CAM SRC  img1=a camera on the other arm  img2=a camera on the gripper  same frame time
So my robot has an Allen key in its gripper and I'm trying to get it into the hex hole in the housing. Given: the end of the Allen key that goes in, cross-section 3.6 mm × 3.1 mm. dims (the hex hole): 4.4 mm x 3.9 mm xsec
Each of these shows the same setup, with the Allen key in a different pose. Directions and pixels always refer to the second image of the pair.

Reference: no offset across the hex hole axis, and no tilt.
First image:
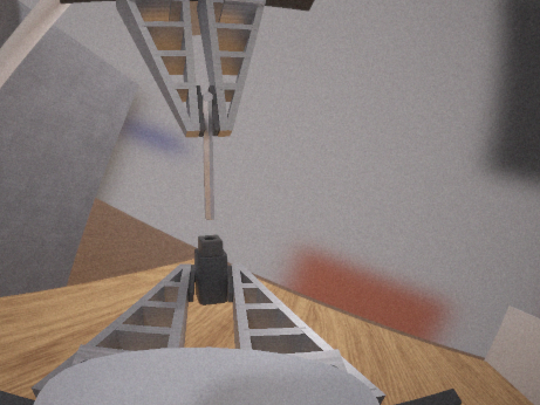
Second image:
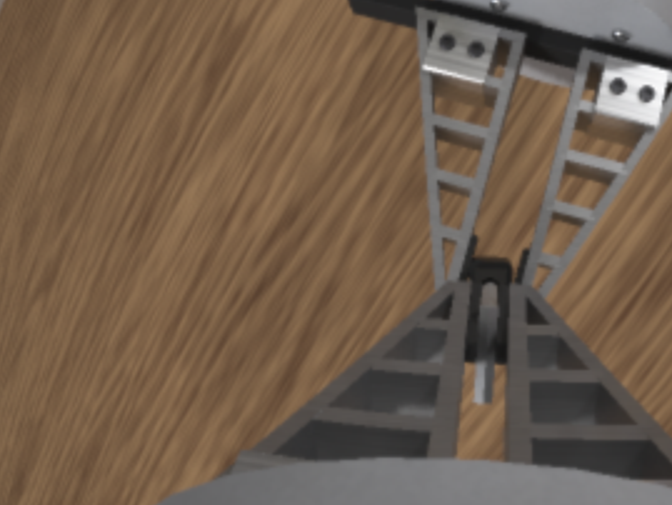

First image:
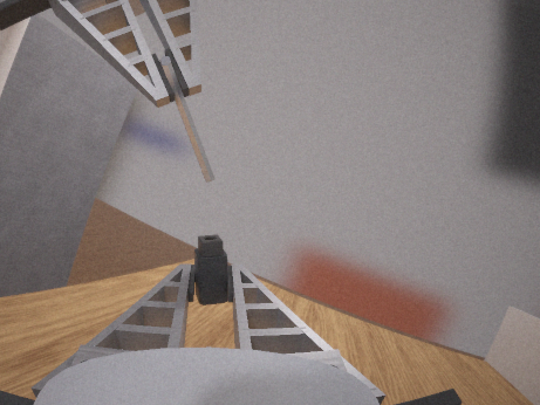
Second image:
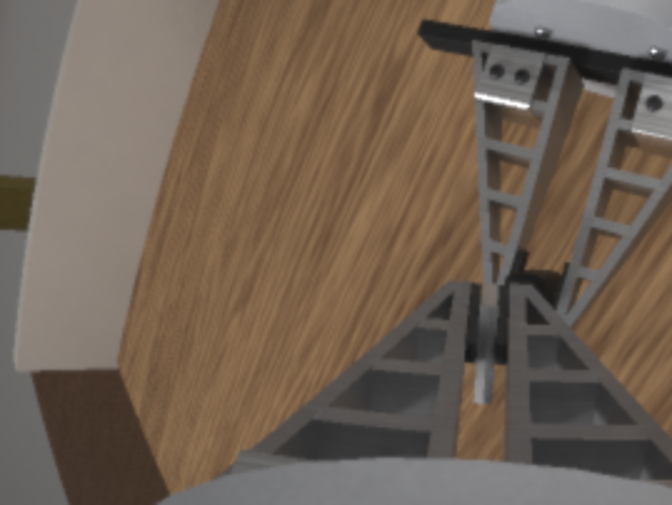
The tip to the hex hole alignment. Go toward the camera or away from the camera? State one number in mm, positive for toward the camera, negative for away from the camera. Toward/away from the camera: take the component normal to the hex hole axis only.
-1.3
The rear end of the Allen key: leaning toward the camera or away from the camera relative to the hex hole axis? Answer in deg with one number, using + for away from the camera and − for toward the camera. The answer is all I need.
-19
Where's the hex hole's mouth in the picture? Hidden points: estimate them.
(517, 297)
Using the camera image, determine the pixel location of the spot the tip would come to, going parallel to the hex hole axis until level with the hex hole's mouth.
(518, 283)

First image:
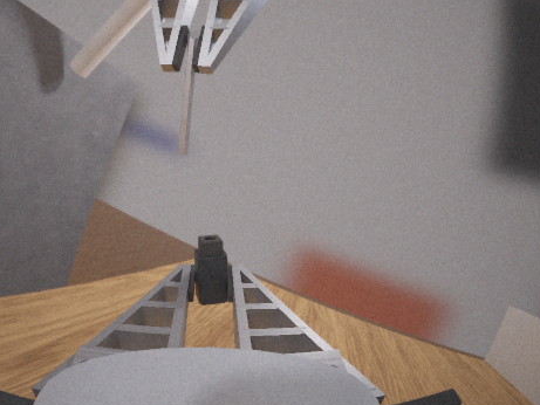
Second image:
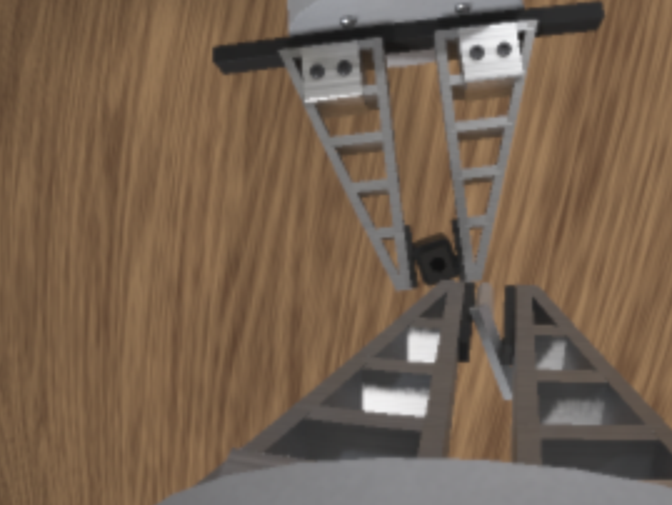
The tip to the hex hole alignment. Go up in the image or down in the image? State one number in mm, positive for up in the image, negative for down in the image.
1.9
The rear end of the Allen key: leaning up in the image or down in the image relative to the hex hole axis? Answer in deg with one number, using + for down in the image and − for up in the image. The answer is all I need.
-3
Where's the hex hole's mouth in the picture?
(438, 264)
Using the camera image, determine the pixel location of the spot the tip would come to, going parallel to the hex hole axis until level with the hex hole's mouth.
(472, 271)

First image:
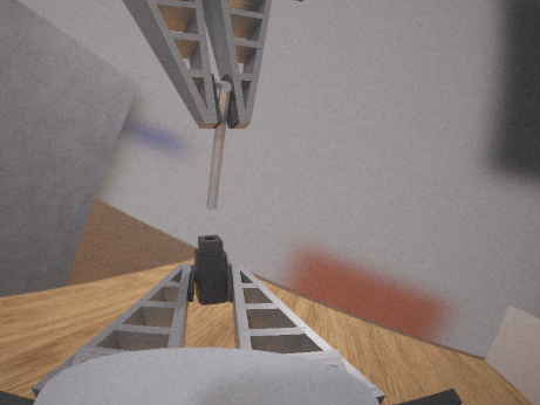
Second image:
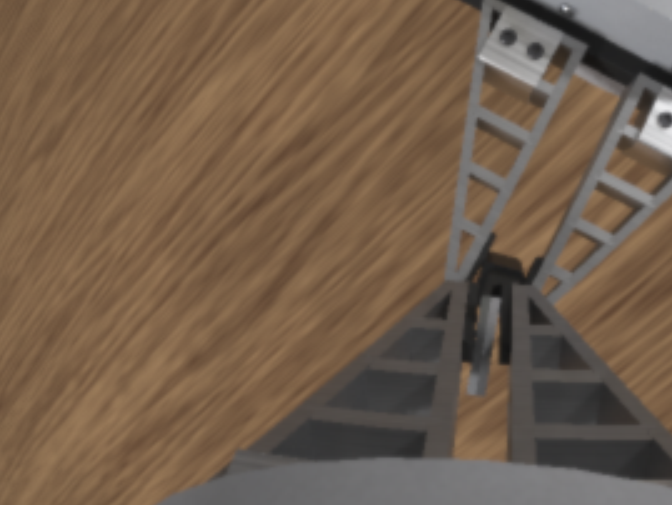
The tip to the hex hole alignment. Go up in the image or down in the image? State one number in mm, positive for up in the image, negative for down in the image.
0.7
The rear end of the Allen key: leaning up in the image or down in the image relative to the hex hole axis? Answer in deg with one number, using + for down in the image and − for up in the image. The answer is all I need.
-13
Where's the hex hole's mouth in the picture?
(499, 293)
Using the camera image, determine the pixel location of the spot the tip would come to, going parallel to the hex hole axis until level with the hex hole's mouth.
(495, 296)

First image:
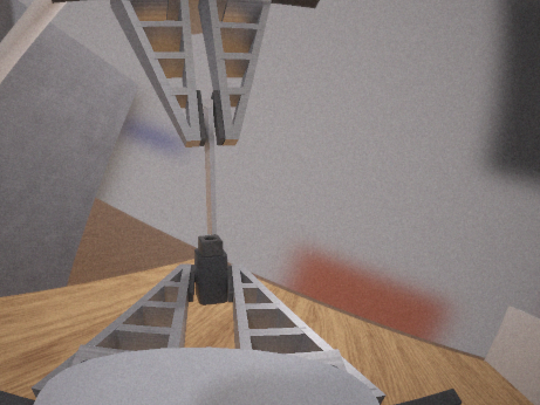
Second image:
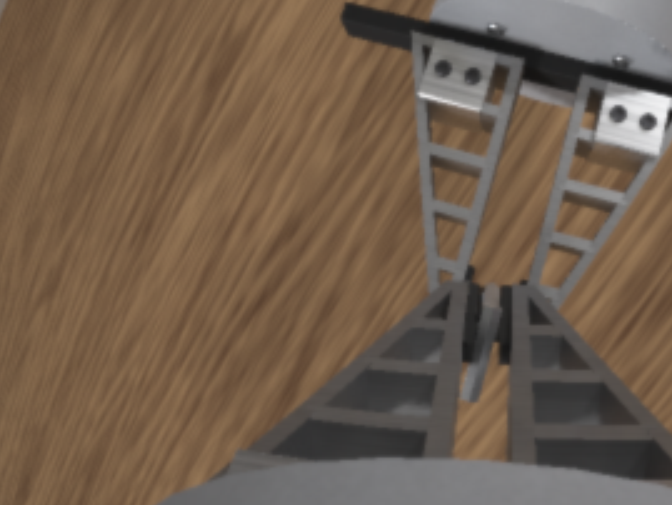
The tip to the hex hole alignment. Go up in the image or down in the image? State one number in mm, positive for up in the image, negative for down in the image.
-8.1
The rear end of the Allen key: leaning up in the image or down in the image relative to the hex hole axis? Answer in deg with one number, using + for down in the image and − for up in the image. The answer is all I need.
-1
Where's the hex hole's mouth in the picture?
(486, 322)
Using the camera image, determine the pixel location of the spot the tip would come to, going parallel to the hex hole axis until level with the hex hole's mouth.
(491, 287)

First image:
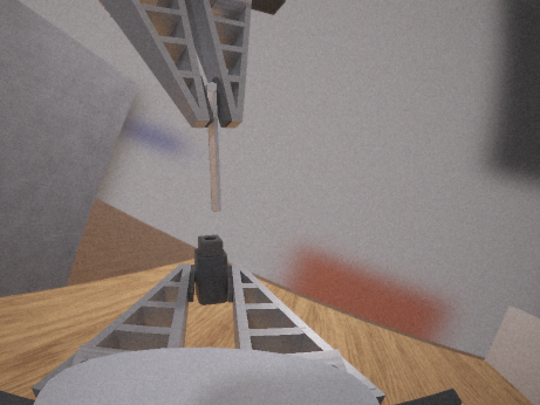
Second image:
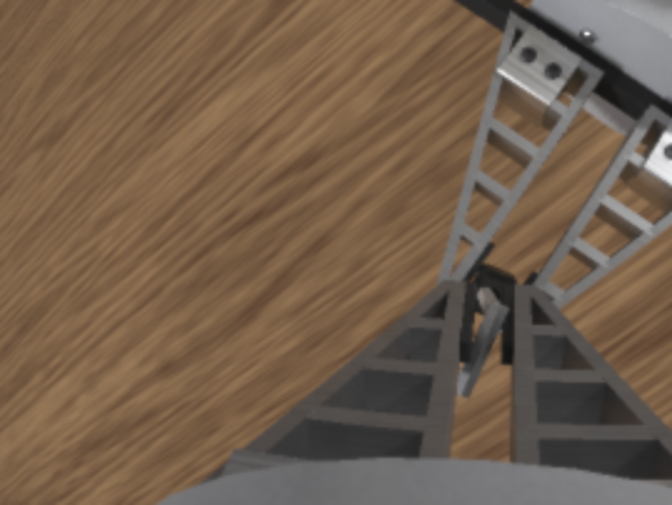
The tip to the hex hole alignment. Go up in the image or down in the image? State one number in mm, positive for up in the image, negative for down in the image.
-1.8
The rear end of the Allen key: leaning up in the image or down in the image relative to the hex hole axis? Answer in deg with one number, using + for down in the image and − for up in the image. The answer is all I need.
-1
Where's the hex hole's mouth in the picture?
(492, 297)
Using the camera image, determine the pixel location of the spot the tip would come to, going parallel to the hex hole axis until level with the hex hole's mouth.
(485, 289)
